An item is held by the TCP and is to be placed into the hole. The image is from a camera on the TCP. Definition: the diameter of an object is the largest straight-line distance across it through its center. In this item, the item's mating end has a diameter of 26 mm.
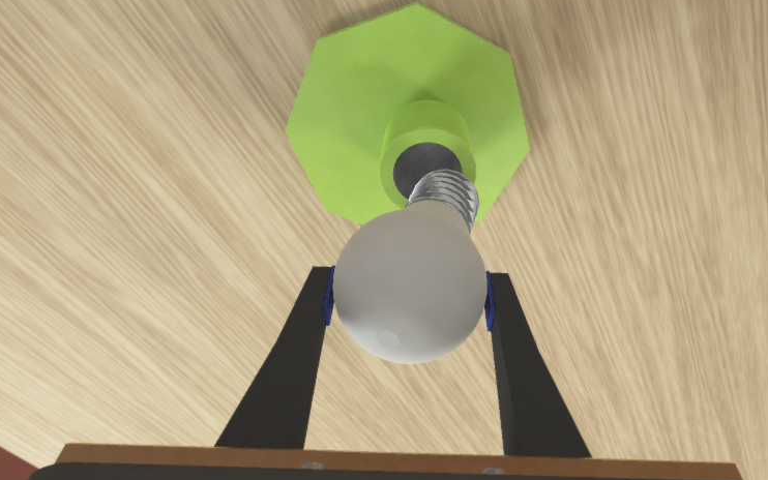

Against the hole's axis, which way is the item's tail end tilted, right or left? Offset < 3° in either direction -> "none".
Left
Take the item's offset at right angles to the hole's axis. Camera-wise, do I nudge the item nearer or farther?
nearer
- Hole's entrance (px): [427, 174]
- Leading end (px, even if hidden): [447, 197]
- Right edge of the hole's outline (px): [462, 172]
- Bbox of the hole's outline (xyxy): [393, 142, 462, 204]
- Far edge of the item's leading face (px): [447, 223]
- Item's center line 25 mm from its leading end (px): [432, 232]
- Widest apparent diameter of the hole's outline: 69 px
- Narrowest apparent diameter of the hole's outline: 62 px
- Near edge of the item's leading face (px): [446, 170]
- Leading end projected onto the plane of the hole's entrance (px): [446, 194]
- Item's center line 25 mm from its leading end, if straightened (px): [449, 233]
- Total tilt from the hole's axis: 14°
